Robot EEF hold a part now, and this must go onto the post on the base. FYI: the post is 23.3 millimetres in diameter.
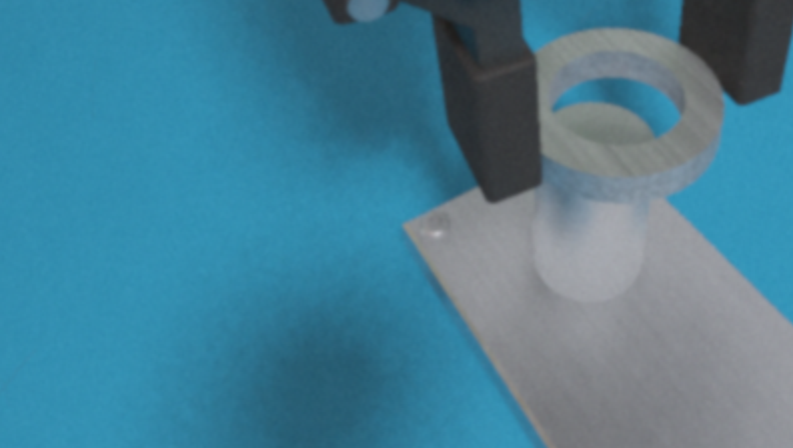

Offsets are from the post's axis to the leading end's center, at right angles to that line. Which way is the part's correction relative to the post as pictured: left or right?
Left
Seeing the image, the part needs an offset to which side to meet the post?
The left
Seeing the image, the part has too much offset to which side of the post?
The right
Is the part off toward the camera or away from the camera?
toward the camera
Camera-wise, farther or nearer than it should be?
Nearer
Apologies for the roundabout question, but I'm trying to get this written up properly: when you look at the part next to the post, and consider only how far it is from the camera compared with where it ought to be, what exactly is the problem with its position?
It's too close to the camera
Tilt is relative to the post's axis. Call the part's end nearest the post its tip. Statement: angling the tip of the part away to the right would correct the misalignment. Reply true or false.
false
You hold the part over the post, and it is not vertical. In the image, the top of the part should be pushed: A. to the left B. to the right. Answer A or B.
B
